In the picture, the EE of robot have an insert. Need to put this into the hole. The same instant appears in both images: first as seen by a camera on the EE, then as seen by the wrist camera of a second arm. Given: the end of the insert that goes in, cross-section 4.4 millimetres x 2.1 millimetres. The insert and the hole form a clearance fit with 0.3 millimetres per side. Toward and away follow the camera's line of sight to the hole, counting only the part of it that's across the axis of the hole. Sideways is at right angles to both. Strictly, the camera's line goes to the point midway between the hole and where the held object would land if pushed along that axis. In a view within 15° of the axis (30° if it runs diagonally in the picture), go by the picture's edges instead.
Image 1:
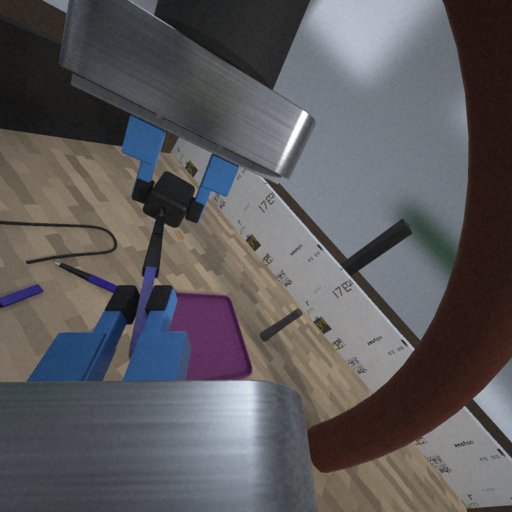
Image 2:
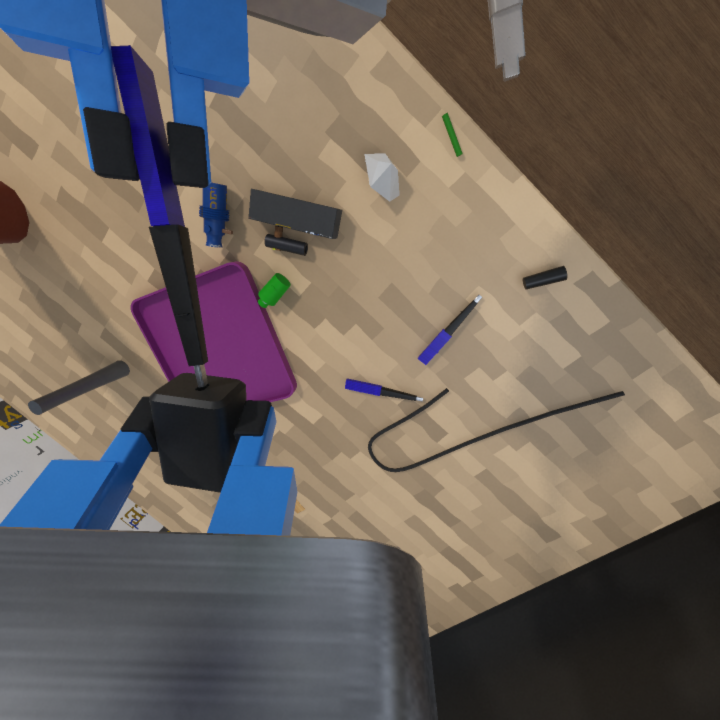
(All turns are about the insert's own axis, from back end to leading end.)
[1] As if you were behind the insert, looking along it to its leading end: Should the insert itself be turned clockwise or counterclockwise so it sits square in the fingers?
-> Counterclockwise

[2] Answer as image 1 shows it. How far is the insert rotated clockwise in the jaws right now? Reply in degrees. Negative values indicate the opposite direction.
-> 22

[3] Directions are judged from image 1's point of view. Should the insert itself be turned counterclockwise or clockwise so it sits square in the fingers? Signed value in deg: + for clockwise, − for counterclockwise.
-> -22
